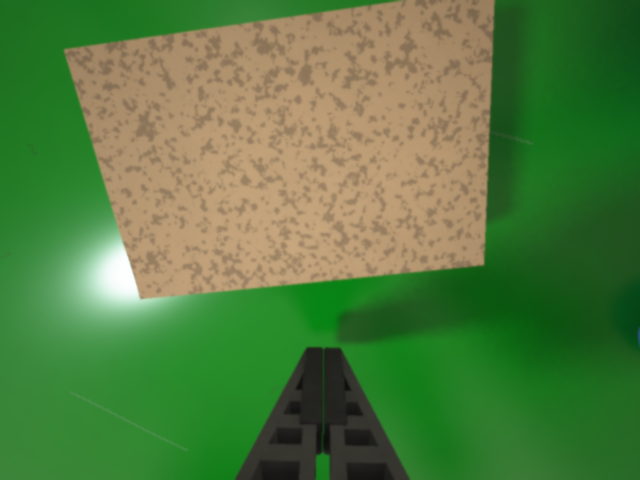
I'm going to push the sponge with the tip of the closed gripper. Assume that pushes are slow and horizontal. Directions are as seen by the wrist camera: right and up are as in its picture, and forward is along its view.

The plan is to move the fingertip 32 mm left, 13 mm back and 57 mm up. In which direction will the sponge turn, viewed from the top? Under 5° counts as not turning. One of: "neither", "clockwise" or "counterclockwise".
clockwise
